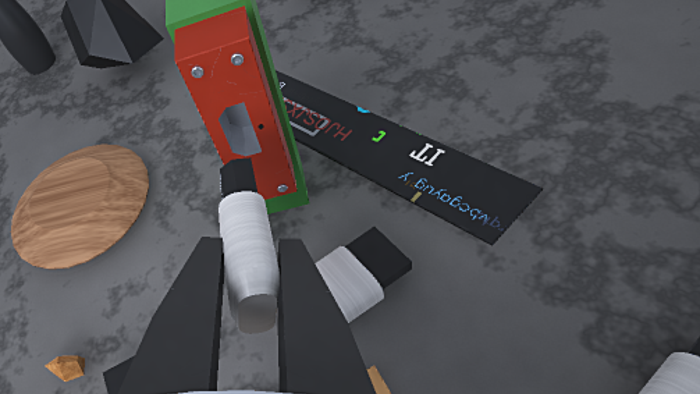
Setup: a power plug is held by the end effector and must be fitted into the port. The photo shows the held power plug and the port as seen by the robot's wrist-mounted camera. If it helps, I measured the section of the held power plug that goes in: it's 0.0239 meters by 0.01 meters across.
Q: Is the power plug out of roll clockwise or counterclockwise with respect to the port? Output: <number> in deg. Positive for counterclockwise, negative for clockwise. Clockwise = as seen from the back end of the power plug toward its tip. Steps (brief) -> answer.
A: Across its tip, its midline runs from [220, 186] to [250, 183]
Matched to the port, that would run from [221, 189] to [249, 180]
So it's rolled about 17° clockwise
Final answer: -17
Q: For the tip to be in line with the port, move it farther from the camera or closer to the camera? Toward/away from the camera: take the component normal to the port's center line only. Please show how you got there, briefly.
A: Tip at [235, 185], port at [239, 132]
Gap along the axis ≈ 28.5 mm
Pushed straight in, it lands at [230, 126]
Its miss has a component of 6.7 px closer to the camera
Scale that way ≈ 2.14 px/mm
Offset = 6.7 / 2.14 = 3.1 mm
Final answer: Farther
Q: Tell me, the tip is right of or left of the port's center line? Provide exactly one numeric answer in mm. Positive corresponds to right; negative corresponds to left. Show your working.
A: Tip at [235, 185], port at [239, 132]
Gap along the axis ≈ 28.5 mm
Pushed straight in, it lands at [230, 126]
Its miss has a component of 8.7 px left
Scale that way ≈ 2.74 px/mm
Offset = 8.7 / 2.74 = 3.2 mm
Final answer: -3.2
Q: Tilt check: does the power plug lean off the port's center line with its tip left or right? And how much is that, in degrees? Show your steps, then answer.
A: Tip at [235, 185]
30 mm back along its center line: [247, 258]
If it were straight, that would be at [242, 259]
The difference has a component of 5.5 px right
At about 3.33 px/mm, that's 5.5 / 3.33 = 1.7 mm
Its back end leans asin(1.7 / 30) = 3° that way, so its tip points left
Final answer: Left, 3 degrees
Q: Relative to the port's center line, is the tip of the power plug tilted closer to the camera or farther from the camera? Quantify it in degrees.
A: Farther, 1 degree
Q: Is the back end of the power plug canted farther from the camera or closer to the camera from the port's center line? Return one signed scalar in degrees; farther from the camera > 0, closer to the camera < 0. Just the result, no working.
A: -1
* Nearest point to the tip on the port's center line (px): [245, 190]
